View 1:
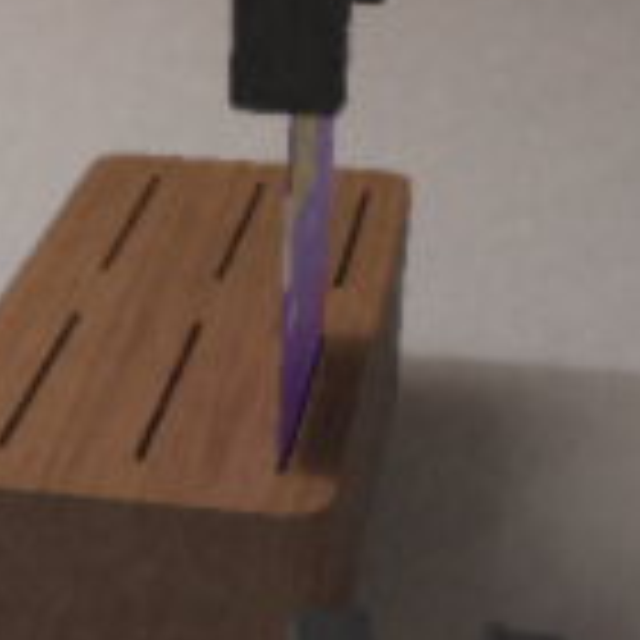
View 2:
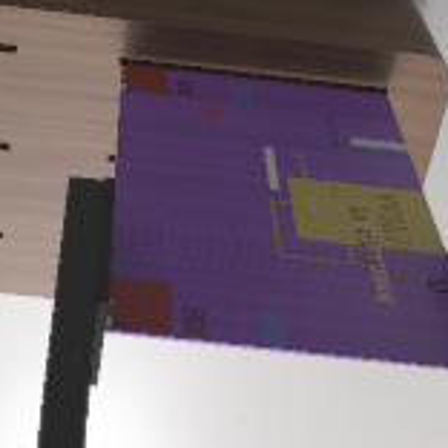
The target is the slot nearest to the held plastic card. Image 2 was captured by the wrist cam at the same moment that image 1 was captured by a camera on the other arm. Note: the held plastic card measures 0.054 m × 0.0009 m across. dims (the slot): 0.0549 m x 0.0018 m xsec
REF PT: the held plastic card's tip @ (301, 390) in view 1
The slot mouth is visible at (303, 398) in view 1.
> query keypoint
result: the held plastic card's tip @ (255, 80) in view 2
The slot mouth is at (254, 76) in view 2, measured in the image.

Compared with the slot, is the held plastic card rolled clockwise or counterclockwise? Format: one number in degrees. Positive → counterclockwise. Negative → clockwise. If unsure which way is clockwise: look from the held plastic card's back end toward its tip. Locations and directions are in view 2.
0

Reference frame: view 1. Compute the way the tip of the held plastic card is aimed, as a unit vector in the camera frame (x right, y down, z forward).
[0.00, 0.85, 0.53]

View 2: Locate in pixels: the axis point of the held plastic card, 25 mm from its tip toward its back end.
(264, 140)

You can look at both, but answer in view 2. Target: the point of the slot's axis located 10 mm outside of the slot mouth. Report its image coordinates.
(257, 99)

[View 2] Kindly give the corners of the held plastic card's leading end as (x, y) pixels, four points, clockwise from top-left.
(129, 64), (380, 93), (379, 97), (128, 68)

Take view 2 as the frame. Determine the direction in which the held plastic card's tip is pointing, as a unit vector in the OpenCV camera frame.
[0.02, -0.52, 0.85]

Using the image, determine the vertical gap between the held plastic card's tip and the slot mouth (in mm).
1.4

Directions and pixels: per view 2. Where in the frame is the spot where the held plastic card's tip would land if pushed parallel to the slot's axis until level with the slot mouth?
(254, 78)

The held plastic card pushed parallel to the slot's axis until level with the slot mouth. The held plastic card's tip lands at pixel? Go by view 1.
(301, 398)

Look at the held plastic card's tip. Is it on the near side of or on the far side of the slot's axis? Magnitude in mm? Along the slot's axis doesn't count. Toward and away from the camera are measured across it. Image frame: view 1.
0.1 mm to the near side

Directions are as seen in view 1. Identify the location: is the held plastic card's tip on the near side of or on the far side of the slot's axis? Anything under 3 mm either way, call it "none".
none
